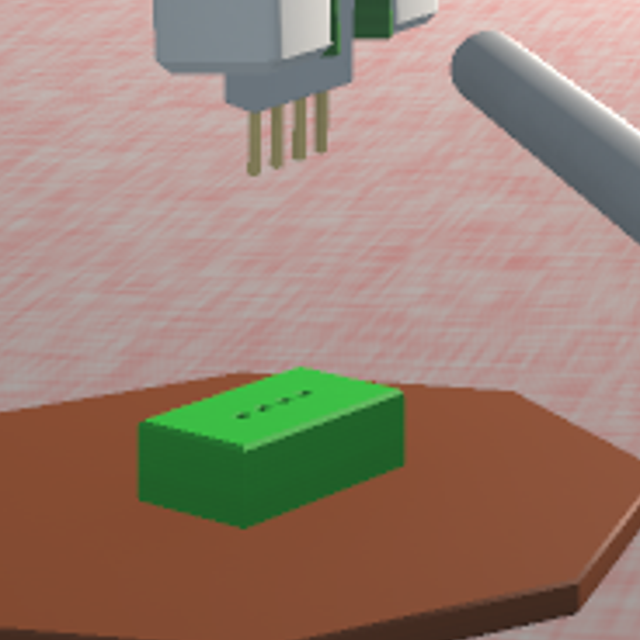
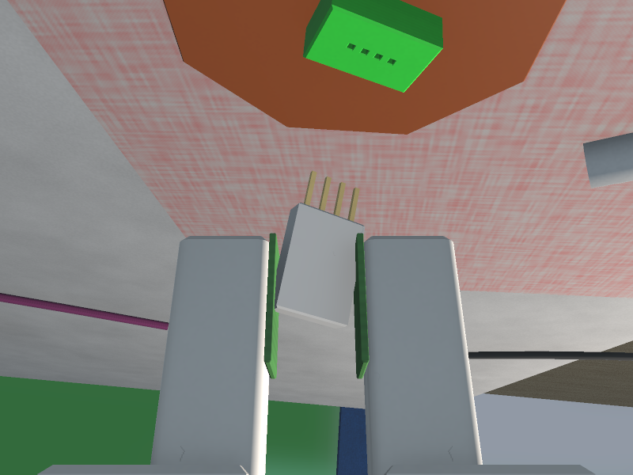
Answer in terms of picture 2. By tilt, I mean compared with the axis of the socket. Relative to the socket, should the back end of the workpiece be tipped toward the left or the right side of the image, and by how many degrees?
Toward the right side, 7 degrees
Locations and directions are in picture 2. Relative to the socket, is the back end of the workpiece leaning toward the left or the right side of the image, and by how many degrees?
Toward the left side, 7 degrees
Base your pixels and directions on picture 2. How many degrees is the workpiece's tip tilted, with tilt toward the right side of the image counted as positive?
7°
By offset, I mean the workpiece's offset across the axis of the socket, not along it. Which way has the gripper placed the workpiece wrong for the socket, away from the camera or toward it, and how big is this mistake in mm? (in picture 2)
Away from the camera, 3 mm.
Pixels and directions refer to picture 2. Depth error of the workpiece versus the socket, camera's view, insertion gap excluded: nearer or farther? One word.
farther
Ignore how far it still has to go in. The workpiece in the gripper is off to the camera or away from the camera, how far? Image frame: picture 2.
Away from the camera, 3 mm.
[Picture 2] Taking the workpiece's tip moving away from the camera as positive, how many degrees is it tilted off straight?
-4°
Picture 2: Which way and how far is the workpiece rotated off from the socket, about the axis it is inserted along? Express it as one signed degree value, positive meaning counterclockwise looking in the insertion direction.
-3°
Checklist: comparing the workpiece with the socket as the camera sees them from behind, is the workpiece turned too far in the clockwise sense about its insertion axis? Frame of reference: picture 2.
Yes
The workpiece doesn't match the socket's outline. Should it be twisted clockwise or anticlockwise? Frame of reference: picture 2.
anticlockwise
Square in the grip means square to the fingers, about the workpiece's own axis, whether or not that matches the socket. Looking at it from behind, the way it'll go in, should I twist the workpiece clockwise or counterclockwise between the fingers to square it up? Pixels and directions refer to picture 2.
counterclockwise
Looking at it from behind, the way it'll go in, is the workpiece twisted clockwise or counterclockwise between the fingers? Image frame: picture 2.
clockwise
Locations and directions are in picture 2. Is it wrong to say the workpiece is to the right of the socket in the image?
Yes
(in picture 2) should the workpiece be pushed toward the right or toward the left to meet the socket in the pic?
toward the right
